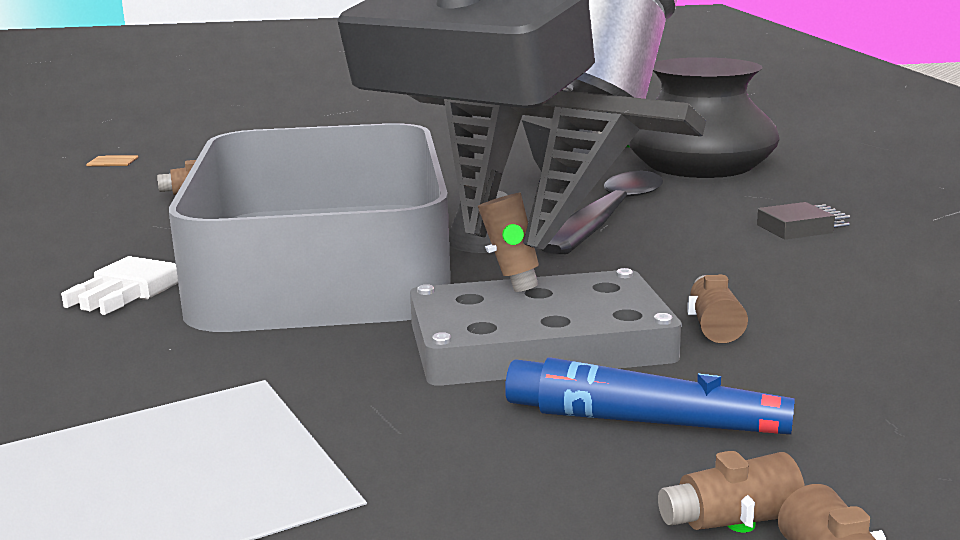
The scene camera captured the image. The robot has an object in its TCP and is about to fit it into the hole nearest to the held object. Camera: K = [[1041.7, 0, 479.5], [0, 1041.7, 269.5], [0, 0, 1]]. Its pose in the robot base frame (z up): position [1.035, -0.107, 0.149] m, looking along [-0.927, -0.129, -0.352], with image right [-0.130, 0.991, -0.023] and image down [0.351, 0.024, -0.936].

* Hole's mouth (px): (538, 293)
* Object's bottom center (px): (526, 287)
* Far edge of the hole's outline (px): (538, 288)
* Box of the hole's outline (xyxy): [524, 288, 552, 298]
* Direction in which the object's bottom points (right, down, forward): [0.30, 0.94, 0.14]
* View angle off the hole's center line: 68 degrees
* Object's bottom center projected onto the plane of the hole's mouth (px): (526, 292)
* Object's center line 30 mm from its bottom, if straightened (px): (525, 205)

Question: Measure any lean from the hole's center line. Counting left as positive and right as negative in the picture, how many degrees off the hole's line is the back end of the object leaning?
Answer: 17°

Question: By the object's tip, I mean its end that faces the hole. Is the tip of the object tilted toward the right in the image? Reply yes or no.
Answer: yes

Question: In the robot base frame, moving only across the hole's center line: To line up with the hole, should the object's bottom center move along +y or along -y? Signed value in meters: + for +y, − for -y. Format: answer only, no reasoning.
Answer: 0.004

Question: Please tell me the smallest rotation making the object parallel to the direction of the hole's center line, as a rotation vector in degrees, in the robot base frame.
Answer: [-17, 10, 0]

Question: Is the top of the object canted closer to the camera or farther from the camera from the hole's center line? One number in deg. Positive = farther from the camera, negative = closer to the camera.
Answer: 11

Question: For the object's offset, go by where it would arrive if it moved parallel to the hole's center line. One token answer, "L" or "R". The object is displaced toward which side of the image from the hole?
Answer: L

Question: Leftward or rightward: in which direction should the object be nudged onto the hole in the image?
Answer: Rightward

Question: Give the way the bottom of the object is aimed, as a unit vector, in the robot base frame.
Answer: [0.16, 0.30, -0.94]

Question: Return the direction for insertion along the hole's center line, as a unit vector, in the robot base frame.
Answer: [0.00, 0.00, -1.00]
